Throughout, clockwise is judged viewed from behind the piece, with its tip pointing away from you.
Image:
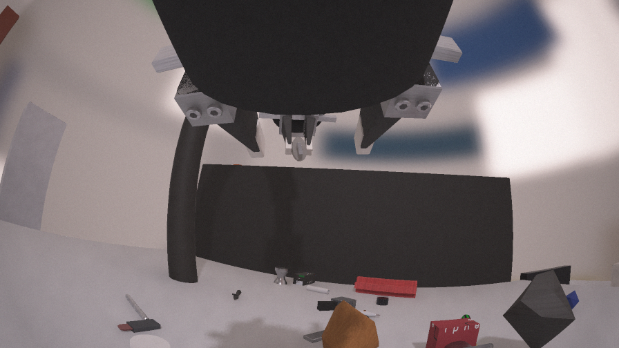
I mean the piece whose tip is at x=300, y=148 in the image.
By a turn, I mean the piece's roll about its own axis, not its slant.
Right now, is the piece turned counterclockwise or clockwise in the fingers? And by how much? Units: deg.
clockwise, 12°
